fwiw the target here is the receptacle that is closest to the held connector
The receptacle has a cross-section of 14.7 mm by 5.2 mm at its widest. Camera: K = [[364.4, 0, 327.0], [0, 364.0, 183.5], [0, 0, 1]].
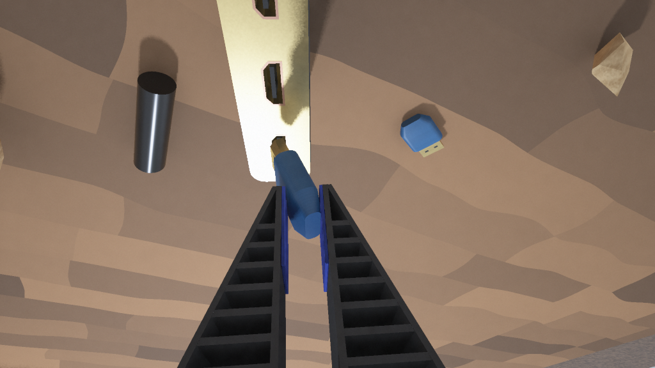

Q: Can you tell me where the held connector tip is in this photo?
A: (277, 154)

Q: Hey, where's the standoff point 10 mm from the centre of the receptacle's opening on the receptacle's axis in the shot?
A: (278, 170)

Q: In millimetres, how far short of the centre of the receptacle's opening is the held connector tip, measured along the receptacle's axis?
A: 9.9 mm

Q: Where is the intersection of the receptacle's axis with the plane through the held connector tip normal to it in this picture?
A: (278, 170)

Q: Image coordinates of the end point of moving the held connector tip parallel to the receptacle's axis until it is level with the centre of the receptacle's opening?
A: (278, 134)

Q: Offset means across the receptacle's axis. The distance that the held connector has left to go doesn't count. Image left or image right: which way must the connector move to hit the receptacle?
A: Image right

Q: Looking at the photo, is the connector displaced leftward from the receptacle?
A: Yes

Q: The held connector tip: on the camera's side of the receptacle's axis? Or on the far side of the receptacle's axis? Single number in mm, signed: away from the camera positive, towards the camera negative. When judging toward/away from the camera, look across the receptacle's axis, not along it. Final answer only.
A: -7.7

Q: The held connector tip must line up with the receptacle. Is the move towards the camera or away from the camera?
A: away

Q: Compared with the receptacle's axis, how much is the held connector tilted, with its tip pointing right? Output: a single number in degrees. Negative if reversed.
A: -21

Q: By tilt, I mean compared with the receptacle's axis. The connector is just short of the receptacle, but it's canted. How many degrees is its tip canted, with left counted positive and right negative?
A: +21°
